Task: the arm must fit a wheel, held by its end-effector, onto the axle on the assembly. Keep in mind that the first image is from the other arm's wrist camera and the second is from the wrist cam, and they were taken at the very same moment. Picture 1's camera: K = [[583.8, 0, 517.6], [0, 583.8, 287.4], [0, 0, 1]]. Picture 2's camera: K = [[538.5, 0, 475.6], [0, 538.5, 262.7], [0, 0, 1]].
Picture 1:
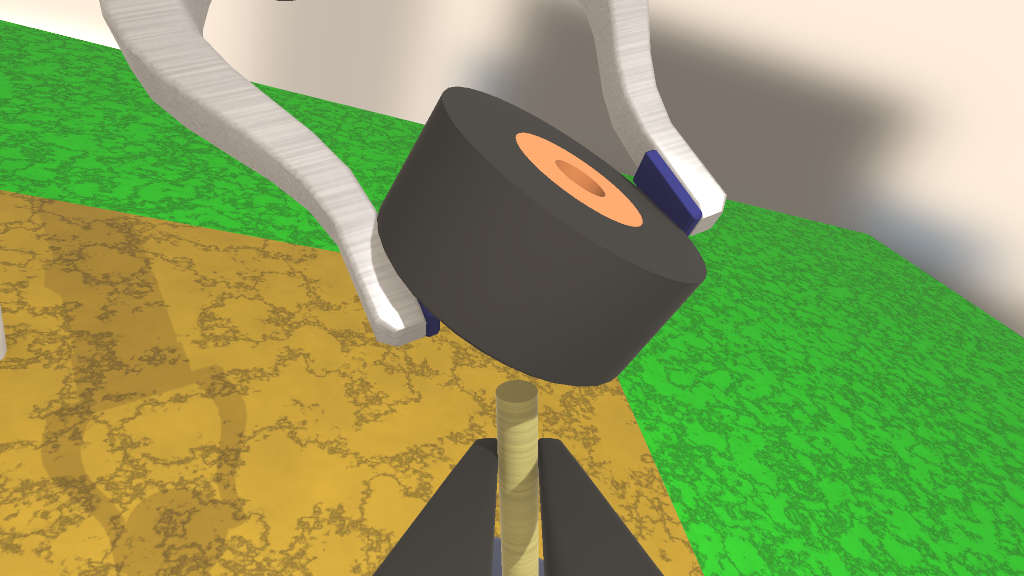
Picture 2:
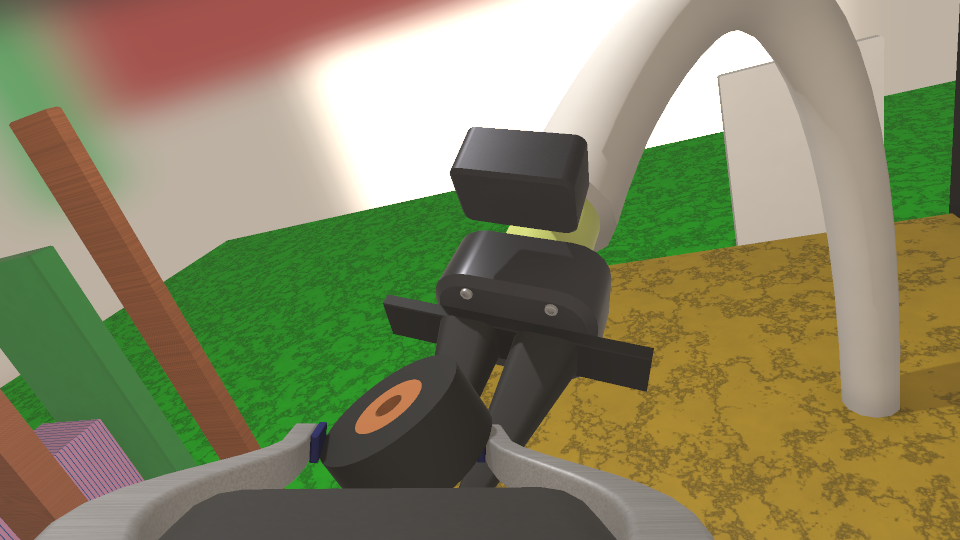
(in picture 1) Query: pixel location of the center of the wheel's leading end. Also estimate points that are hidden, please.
[507, 281]
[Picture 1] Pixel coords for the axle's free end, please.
[516, 391]
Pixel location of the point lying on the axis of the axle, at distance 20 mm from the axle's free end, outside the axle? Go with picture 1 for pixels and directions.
[514, 275]
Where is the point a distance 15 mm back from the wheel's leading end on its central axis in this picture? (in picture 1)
[563, 201]
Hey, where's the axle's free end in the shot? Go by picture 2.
[430, 496]
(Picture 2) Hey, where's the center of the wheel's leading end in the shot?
[426, 458]
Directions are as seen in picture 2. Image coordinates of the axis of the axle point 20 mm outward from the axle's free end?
[422, 456]
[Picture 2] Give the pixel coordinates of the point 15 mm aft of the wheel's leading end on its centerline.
[396, 417]
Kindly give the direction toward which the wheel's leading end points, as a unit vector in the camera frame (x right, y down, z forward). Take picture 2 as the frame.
[0.52, 0.83, 0.23]
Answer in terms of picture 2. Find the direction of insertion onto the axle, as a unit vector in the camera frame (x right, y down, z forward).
[0.06, 0.81, 0.59]
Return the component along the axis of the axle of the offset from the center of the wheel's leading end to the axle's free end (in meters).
0.019 m
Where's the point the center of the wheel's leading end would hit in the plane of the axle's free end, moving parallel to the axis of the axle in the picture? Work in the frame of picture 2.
[434, 497]
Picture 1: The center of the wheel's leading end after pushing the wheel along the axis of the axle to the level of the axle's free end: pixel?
[509, 391]
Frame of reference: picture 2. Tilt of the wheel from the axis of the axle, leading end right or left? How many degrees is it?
Right, 23°
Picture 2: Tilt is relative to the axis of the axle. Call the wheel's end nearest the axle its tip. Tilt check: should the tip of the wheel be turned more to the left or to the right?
left
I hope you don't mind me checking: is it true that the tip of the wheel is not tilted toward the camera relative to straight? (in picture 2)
No
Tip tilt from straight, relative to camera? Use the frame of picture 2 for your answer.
26° toward the camera.
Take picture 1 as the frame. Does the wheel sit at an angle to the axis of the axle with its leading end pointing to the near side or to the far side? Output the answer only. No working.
Far side
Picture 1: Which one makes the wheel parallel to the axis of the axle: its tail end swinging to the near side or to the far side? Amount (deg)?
Far side, 8°
